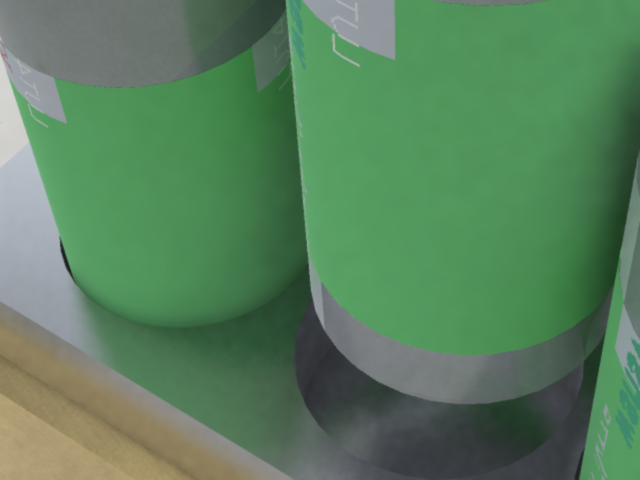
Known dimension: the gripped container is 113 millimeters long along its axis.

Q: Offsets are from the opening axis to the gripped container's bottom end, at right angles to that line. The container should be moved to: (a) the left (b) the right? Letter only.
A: a

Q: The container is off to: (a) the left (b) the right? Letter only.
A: b

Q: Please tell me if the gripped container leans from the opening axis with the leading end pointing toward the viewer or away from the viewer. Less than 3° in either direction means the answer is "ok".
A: ok

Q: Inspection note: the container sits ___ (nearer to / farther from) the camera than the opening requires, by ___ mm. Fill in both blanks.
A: Nearer to, 1.4 mm

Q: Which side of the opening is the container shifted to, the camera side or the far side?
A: The camera side, 1.4 mm.
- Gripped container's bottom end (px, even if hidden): [462, 282]
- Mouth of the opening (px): [437, 351]
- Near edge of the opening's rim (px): [433, 478]
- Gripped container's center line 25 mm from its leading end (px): [467, 180]
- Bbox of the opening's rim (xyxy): [294, 239, 583, 478]
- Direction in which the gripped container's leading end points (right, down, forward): [0.04, 0.63, 0.78]
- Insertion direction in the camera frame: [0.05, 0.62, 0.78]
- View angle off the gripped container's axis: 37°
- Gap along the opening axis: 22.2 mm
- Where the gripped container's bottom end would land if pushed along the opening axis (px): [459, 358]
